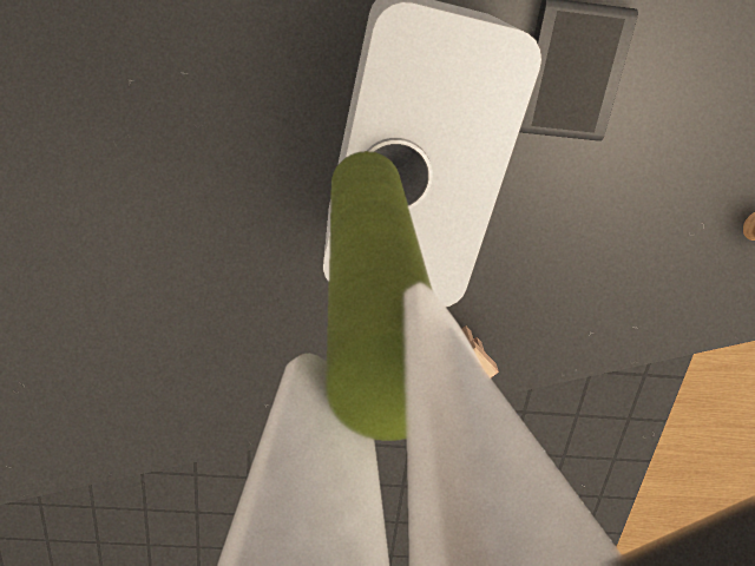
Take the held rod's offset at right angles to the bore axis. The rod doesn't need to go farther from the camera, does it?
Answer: Yes, it does.

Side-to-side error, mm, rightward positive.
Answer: -10 mm

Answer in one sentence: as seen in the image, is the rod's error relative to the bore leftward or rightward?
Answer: Its error is leftward.

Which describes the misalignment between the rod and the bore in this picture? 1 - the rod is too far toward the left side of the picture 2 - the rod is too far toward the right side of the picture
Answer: 1
